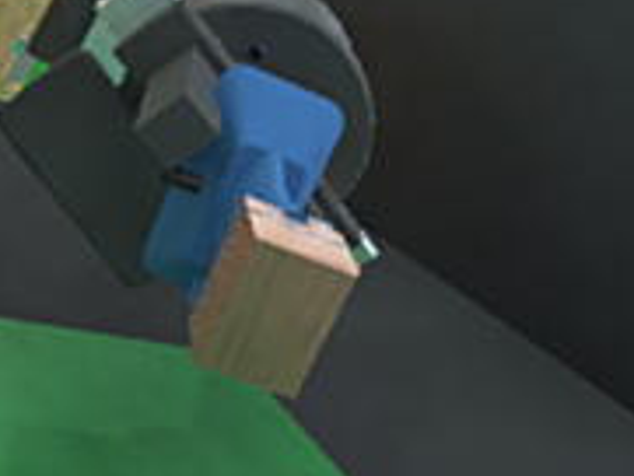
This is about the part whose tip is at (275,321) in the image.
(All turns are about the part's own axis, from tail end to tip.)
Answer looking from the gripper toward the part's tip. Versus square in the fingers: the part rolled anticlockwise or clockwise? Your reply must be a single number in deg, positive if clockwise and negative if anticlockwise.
29

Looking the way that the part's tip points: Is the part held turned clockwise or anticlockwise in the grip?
clockwise
